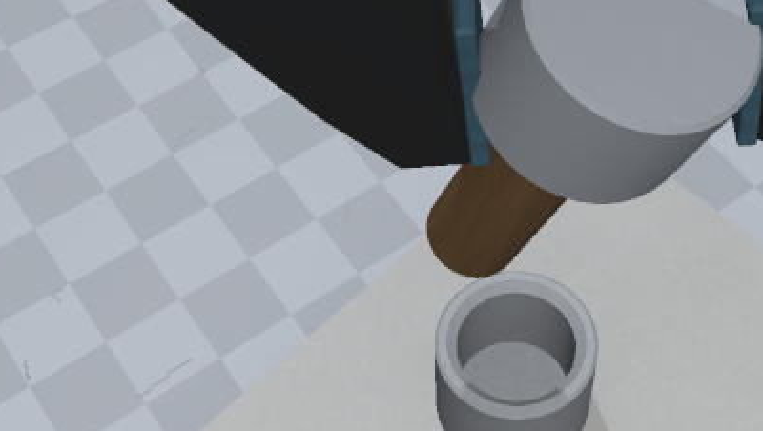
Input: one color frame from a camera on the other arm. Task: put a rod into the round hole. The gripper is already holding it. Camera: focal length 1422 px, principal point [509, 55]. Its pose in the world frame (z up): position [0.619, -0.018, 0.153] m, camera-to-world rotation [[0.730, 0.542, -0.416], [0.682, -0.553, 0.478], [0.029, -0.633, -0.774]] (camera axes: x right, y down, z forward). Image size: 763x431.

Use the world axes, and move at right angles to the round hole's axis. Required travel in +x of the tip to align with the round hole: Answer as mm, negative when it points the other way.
7
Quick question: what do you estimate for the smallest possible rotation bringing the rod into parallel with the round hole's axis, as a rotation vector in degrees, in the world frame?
[4, -19, 0]
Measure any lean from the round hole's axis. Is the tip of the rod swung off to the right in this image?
No.
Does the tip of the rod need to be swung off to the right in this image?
Yes.
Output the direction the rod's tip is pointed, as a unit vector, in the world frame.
[-0.32, -0.08, -0.94]
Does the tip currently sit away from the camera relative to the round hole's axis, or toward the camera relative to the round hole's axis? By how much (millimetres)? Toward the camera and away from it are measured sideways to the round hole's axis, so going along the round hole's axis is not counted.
Away, 5 mm
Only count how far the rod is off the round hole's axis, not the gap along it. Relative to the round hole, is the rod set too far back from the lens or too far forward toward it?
Too far back from the lens, 5 mm.
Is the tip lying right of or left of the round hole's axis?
Left
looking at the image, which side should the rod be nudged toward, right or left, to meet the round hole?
right
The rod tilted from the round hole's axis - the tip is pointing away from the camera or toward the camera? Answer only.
Away
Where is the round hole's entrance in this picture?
[516, 340]
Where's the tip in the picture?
[472, 232]
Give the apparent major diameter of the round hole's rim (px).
120 px
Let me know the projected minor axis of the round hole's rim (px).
108 px
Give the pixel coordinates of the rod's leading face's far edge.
[477, 188]
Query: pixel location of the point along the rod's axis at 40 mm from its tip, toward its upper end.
[622, 45]
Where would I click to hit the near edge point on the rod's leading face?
[468, 277]
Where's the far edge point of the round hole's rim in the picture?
[518, 288]
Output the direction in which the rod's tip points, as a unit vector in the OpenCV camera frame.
[-0.31, 0.47, 0.83]
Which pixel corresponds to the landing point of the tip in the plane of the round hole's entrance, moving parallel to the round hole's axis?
[471, 299]
